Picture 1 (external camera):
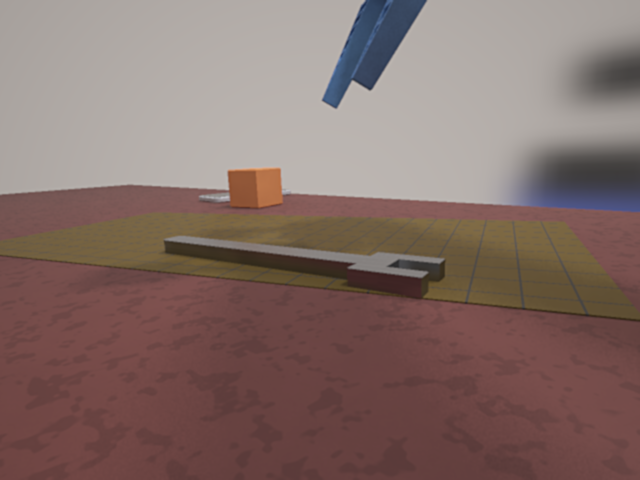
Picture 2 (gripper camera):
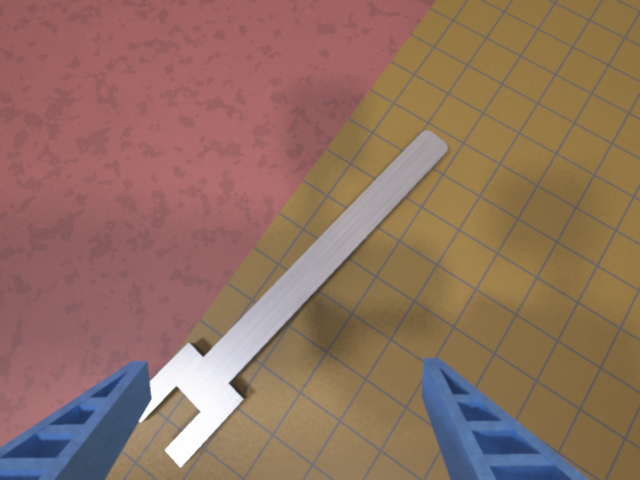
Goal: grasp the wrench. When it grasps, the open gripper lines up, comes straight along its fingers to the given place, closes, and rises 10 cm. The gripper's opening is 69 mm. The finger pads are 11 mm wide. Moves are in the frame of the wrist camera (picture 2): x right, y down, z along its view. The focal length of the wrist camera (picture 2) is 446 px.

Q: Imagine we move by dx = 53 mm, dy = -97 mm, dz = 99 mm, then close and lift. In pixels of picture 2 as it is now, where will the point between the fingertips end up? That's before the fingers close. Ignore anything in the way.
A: [414, 108]

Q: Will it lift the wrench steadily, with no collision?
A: No
